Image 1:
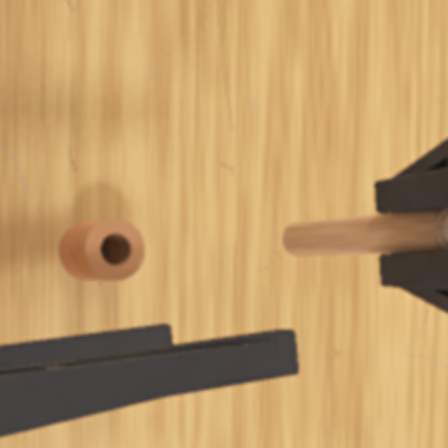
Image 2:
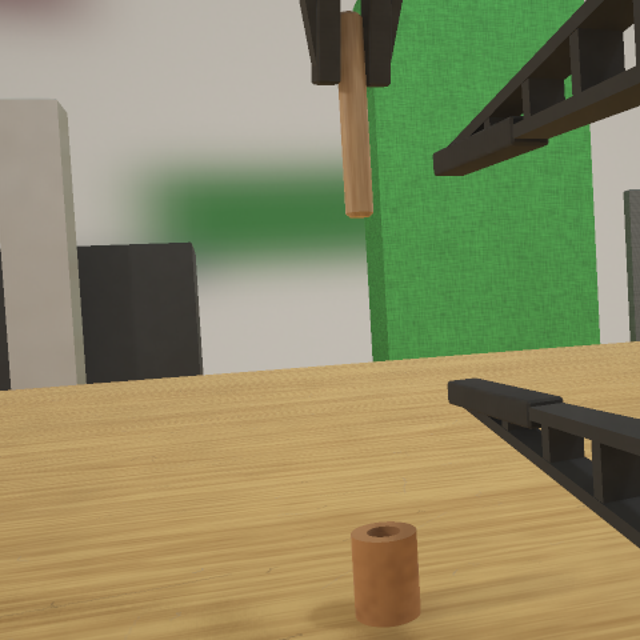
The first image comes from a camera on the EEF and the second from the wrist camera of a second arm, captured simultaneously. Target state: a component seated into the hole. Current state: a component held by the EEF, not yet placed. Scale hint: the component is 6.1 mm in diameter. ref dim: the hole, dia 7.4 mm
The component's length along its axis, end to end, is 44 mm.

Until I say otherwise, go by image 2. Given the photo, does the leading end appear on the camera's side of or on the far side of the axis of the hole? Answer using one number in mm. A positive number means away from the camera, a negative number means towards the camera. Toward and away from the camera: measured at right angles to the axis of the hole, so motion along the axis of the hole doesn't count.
+6
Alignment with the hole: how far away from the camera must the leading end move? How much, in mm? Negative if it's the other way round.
-6
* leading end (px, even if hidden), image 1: (295, 239)
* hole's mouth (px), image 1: (115, 249)
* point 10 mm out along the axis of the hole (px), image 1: (133, 248)
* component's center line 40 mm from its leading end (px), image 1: (438, 230)
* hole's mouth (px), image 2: (383, 531)
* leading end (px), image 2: (359, 216)
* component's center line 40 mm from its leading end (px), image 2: (349, 32)
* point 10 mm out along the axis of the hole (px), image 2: (381, 485)
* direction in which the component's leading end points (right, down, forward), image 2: [0.05, 1.00, 0.03]
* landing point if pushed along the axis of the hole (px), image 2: (377, 524)
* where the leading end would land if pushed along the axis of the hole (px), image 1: (140, 249)
